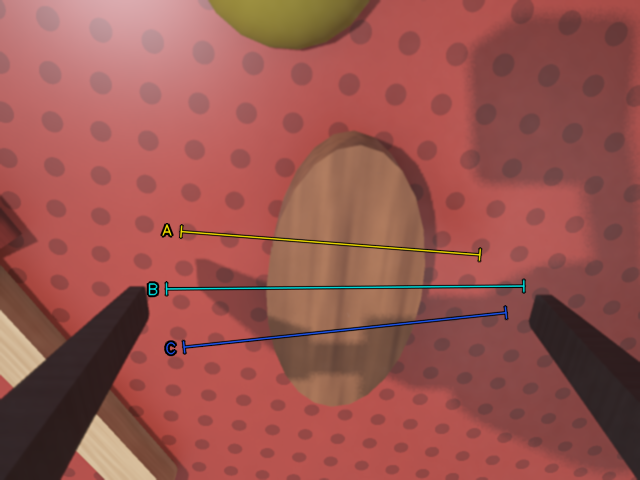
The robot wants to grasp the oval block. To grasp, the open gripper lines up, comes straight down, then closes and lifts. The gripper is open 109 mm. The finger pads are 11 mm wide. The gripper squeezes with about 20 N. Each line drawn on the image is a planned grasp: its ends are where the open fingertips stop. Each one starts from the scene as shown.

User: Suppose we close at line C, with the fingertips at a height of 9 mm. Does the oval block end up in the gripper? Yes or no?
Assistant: Yes

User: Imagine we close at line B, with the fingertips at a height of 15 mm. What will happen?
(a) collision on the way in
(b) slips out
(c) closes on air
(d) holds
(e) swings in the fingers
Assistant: d

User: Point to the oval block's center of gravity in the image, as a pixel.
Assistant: (342, 278)
